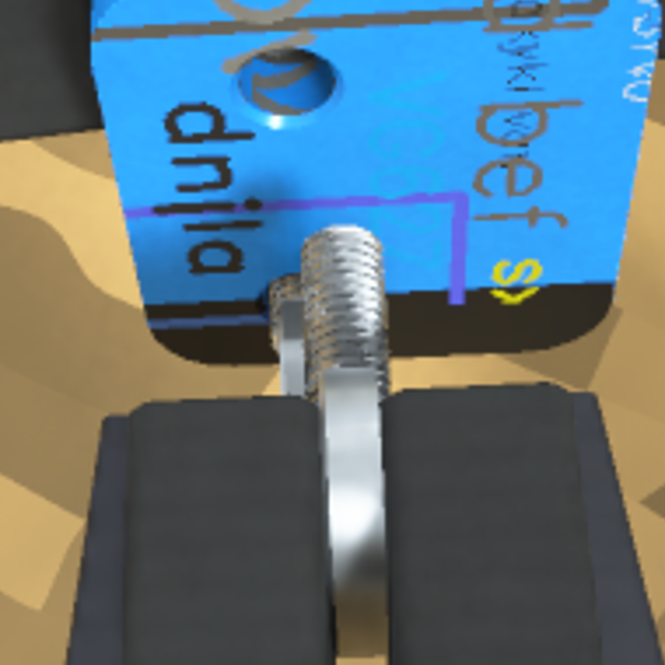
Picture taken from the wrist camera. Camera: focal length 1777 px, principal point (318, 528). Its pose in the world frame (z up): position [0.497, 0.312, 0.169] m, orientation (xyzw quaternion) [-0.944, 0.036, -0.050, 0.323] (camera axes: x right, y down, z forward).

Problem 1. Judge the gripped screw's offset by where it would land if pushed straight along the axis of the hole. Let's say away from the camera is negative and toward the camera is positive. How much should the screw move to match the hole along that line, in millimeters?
+2.0 mm
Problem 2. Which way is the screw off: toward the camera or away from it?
Away from the camera, 2.0 mm.
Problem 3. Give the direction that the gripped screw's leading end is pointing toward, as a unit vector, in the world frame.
[0.06, 0.99, 0.15]
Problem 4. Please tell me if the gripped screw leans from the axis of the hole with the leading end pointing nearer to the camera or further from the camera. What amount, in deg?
0°
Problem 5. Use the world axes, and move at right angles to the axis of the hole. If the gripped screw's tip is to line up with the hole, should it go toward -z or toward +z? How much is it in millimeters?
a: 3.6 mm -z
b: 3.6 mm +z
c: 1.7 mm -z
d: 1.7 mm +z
d
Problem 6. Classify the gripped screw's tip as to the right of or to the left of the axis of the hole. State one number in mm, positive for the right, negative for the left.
2.9
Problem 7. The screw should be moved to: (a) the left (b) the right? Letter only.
a
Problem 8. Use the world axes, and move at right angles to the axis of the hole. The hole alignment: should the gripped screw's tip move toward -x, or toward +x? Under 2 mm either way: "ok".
-x
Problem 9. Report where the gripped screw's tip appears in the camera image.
(341, 249)
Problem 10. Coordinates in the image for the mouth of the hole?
(287, 89)
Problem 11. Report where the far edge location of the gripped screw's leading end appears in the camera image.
(342, 273)
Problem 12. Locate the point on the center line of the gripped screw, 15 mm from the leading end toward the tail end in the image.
(351, 464)
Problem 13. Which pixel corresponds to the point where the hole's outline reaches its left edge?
(238, 91)
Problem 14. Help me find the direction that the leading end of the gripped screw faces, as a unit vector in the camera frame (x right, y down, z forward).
[-0.03, -0.87, 0.49]
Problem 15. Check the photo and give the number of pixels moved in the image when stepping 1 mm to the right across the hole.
16.2
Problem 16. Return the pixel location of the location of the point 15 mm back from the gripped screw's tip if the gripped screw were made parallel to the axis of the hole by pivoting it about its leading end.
(351, 464)
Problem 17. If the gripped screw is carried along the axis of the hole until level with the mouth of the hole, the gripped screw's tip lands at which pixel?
(334, 109)
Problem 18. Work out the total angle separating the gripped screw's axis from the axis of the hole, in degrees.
0
